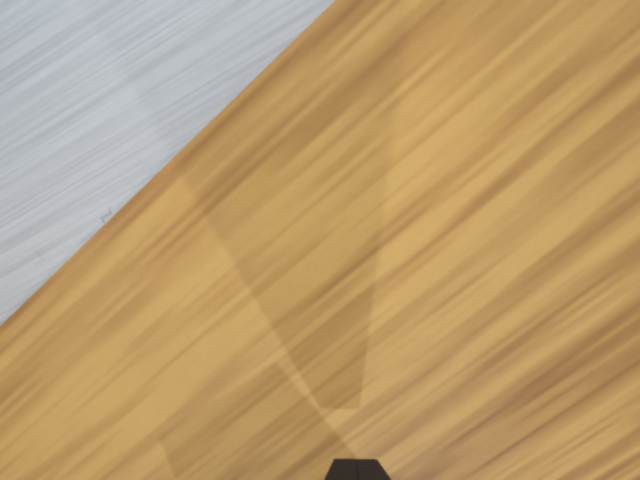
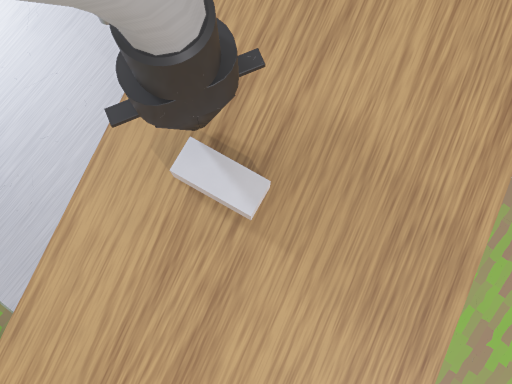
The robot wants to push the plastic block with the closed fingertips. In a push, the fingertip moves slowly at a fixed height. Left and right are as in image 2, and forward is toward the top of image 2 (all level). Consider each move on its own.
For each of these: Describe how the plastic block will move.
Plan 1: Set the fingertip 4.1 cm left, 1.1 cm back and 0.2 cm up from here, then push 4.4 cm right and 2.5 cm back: It slides along with almost no turn.
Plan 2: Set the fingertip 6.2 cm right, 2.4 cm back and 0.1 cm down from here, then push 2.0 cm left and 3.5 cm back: It slides, and turns clockwise by about 30° (seen from above).
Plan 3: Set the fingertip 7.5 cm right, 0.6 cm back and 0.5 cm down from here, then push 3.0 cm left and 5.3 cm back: It slides, and turns clockwise by about 30° (seen from above).
